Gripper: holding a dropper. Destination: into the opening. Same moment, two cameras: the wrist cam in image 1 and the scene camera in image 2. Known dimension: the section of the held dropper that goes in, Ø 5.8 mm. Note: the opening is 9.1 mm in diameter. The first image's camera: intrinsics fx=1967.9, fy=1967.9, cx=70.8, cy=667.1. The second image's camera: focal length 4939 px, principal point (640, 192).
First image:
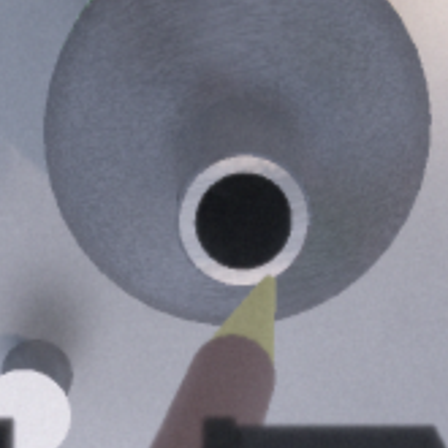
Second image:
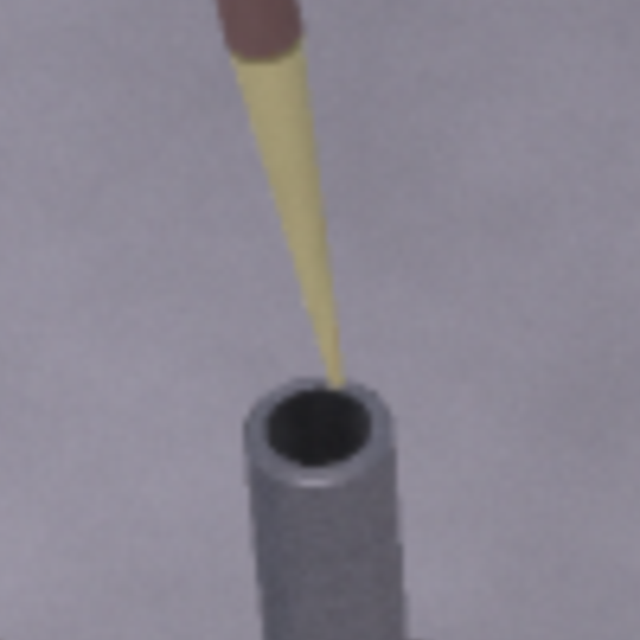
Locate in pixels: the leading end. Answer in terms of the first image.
(268, 281)
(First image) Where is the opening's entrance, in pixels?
(243, 221)
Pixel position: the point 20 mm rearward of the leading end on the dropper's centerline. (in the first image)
(251, 326)
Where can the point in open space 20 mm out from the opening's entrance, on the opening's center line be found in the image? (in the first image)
(247, 266)
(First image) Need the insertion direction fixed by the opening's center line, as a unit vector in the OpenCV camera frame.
[0.06, -0.39, 0.92]
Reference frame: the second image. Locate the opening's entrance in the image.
(318, 427)
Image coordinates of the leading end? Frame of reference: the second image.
(337, 383)
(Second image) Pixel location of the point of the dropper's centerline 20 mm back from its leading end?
(300, 205)
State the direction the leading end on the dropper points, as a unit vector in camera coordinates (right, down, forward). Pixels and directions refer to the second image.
[0.11, 0.73, 0.67]
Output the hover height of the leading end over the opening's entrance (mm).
9.0
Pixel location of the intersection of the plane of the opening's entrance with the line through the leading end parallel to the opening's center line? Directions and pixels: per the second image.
(343, 458)
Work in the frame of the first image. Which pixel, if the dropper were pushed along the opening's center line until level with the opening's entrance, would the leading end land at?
(266, 260)
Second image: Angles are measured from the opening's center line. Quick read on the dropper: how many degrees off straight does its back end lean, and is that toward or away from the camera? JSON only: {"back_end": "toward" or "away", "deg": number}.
{"back_end": "away", "deg": 2}
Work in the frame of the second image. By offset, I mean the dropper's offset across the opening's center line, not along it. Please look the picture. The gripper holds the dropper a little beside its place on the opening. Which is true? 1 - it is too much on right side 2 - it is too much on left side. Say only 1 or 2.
1
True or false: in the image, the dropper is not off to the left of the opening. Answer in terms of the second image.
True
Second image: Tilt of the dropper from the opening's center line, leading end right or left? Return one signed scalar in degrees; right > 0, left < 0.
5
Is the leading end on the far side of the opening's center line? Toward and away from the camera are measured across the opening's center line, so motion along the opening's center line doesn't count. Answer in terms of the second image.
No
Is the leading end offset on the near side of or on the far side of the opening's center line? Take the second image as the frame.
Near side
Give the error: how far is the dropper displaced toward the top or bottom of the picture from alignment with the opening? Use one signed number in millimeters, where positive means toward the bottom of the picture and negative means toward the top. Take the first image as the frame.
+3.6 mm
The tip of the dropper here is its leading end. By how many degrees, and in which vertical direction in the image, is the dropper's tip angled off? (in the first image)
2° down
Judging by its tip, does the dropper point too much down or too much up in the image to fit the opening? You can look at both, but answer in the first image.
down
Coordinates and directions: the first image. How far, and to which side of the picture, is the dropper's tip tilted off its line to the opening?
6° to the right
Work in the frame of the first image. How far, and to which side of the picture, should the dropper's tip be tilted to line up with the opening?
6° to the left
